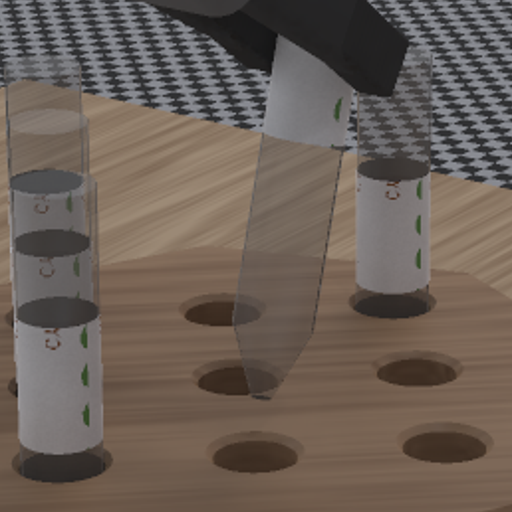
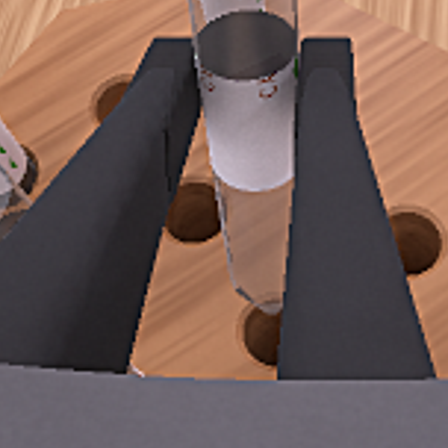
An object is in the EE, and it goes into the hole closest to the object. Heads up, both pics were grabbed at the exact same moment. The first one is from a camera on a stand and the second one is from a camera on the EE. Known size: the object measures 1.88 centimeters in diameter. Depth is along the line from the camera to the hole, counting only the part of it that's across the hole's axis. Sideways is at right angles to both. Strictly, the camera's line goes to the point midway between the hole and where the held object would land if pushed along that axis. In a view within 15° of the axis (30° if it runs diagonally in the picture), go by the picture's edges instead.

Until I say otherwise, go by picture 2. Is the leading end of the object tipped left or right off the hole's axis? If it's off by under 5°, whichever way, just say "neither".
Left
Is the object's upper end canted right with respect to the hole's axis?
Yes
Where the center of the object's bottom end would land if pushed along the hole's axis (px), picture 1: [261, 446]
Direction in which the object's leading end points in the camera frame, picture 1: [-0.17, 0.98, 0.14]
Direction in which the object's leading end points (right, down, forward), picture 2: [0.00, 0.76, 0.65]
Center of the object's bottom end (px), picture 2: [272, 306]
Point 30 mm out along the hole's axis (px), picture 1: [254, 330]
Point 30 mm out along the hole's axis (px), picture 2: [264, 299]
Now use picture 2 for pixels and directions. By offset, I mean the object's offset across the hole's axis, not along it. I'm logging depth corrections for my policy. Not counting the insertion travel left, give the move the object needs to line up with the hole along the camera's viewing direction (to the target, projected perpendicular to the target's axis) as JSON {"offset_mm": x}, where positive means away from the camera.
{"offset_mm": -3.1}
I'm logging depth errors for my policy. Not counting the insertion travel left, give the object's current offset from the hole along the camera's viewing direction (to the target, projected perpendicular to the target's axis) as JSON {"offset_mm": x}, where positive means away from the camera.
{"offset_mm": 3.1}
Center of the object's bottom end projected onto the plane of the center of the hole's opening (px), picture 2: [276, 319]
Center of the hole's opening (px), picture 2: [277, 330]
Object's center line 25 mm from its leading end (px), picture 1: [278, 291]
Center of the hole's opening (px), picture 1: [255, 451]
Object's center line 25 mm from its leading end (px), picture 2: [266, 253]
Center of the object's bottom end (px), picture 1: [261, 397]
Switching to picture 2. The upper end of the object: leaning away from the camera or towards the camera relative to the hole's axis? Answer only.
Away
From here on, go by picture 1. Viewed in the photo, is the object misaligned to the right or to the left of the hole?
Right
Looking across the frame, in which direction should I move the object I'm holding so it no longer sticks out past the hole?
To the left.
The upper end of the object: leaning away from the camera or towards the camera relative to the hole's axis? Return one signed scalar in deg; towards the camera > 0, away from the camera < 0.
-11
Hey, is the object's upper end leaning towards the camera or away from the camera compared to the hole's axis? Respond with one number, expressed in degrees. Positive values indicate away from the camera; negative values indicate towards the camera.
11
